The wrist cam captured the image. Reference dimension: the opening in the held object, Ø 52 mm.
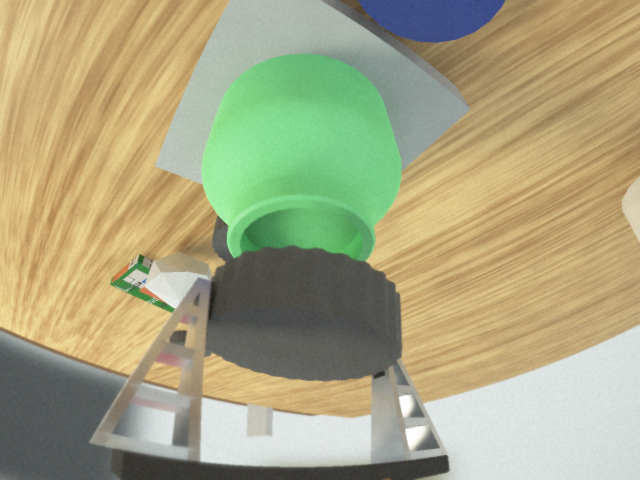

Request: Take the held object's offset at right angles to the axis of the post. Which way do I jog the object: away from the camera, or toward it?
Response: away

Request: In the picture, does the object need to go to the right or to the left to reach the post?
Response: It needs to go to the left.

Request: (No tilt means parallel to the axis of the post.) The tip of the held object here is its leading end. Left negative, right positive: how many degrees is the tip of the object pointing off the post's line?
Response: 6°

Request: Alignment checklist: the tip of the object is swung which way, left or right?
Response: right

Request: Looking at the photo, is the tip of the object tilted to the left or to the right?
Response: To the right.
